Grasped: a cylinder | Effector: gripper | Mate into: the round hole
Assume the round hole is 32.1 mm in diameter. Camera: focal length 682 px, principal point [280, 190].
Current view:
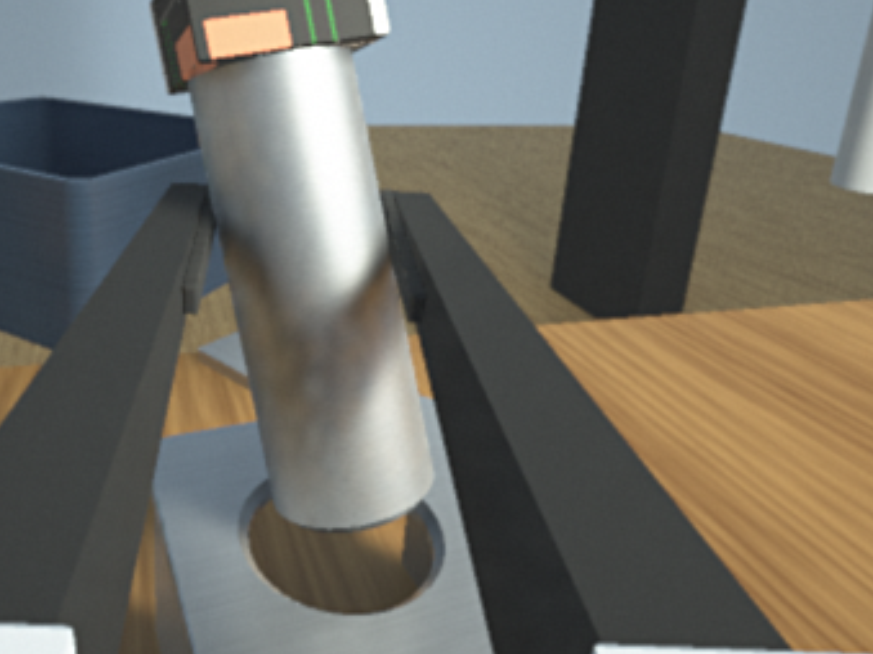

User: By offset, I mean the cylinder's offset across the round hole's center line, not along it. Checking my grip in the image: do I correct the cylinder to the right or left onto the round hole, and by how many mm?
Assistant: Left, 2 mm
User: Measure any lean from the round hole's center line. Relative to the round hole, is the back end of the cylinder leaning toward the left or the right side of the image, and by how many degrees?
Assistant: Toward the left side, 15 degrees
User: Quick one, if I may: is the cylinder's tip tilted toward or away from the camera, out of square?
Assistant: Toward
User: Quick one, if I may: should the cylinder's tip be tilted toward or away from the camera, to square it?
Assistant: Away
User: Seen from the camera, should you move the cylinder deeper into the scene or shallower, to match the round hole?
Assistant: Shallower
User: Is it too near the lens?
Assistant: No
